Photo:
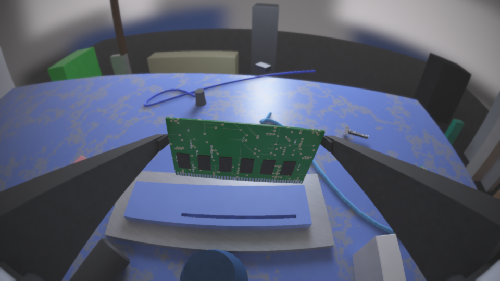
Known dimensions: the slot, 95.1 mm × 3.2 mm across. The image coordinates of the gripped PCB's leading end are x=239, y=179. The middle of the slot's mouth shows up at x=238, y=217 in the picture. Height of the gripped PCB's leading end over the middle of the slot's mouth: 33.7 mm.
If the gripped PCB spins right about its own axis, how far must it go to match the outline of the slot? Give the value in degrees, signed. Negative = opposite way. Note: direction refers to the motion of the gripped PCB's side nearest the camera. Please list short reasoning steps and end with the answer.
Across its leading end, its midline runs from x=179, y=174 to x=298, y=182
Matched to the slot, that would run from x=179, y=174 to x=298, y=182
So it's rolled about 0°
Final answer: 0
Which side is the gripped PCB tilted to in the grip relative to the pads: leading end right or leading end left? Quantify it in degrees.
Left, 5°
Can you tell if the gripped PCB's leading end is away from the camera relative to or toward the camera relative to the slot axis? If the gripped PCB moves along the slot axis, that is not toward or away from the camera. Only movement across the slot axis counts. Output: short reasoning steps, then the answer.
Leading end at x=239, y=179, slot at x=238, y=217
Gap along the axis ≈ 33.7 mm
Pushed straight in, it lands at x=240, y=204
Its miss has a component of 13.2 px away from the camera
Scale that way ≈ 1.04 px/mm
Offset = 13.2 / 1.04 = 12.7 mm
Final answer: Away
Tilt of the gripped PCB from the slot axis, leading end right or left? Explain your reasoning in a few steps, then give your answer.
Leading end at x=239, y=179
50 mm back along its center line: x=247, y=124
If it were straight, that would be at x=238, y=124
The difference has a component of 8.4 px right
At about 1.79 px/mm, that's 8.4 / 1.79 = 4.7 mm
Its top leans asin(4.7 / 50) = 5° that way, so its leading end points left
Final answer: Left
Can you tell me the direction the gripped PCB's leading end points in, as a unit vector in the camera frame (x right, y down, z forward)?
[-0.11, 0.75, 0.65]
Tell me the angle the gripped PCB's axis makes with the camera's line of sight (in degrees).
38°
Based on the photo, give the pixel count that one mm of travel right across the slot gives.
1.2
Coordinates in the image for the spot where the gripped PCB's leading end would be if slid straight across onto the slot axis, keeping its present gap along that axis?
x=237, y=194
